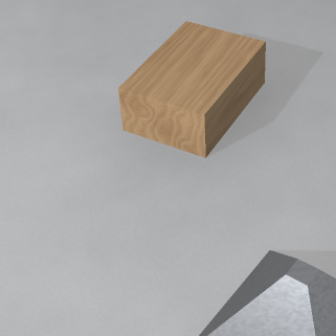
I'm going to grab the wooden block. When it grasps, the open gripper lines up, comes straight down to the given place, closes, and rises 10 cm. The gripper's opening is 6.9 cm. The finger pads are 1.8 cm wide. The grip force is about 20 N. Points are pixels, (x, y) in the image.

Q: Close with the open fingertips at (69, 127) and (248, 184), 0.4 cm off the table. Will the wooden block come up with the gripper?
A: No.
